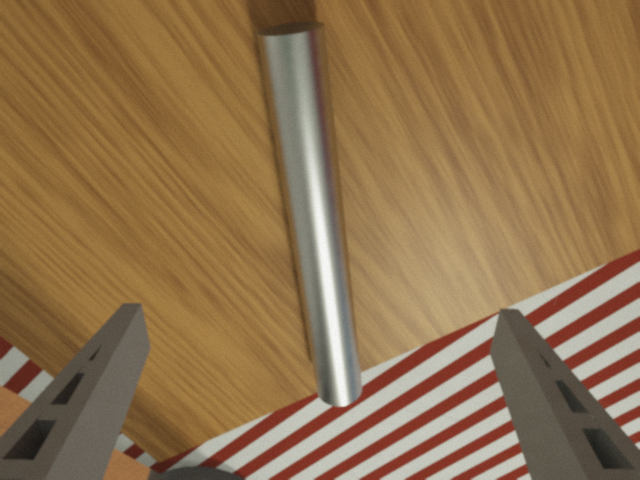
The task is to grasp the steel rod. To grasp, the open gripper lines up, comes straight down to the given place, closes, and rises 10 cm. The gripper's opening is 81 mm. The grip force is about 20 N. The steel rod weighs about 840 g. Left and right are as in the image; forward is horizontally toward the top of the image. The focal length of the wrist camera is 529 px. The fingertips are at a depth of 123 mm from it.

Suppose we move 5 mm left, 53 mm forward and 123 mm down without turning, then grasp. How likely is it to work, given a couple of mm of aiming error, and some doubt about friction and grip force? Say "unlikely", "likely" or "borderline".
unlikely

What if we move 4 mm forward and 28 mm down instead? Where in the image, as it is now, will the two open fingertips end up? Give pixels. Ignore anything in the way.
(173, 248) and (469, 252)

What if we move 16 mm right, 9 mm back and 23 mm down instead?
(234, 297) and (525, 301)

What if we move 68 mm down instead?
(204, 195) and (440, 198)

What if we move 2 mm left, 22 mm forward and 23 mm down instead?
(151, 197) and (477, 202)

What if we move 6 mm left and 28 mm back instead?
(143, 408) and (454, 413)

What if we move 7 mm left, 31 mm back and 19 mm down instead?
(159, 365) and (435, 370)

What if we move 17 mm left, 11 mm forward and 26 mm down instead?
(102, 229) and (409, 234)
